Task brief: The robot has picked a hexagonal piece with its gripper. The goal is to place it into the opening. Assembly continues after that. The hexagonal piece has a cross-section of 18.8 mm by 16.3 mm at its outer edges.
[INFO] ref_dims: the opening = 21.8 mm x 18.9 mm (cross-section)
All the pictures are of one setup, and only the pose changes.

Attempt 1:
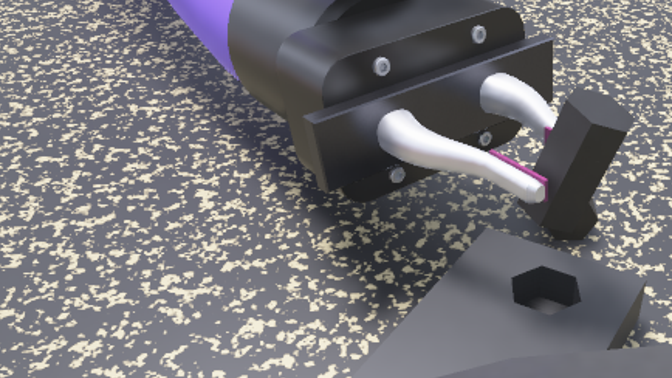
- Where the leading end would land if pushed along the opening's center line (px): (542, 284)

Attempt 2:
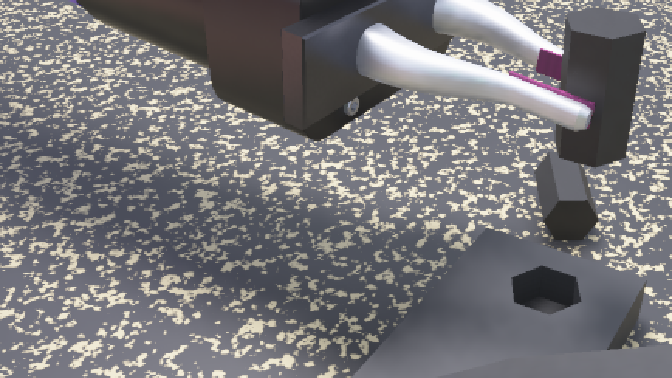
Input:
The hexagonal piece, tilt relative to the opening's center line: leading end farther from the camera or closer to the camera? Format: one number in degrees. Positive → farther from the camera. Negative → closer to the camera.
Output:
0
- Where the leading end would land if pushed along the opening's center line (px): (572, 284)

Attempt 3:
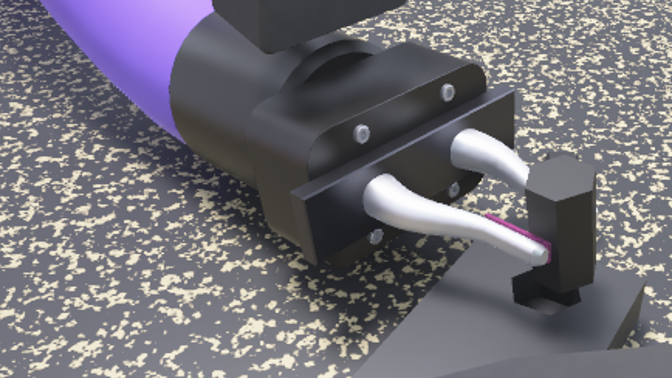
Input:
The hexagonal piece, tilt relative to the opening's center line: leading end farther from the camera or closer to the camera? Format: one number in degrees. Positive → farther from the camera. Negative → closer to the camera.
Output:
6
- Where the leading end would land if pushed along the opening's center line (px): (562, 294)

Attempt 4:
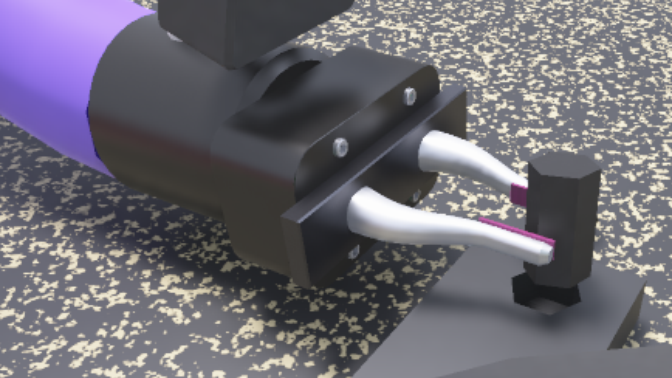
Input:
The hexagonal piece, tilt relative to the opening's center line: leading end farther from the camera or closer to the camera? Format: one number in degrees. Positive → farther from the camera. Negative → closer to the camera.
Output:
-9
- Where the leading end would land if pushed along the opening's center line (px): (554, 292)

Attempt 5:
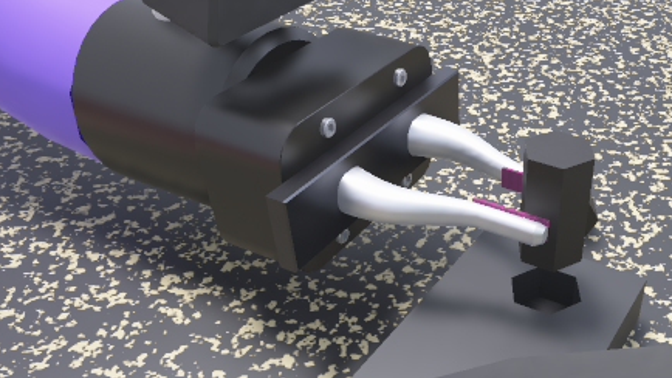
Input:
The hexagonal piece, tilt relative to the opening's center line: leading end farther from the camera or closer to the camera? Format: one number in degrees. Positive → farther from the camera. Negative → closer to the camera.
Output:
0
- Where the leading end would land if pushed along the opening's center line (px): (545, 289)
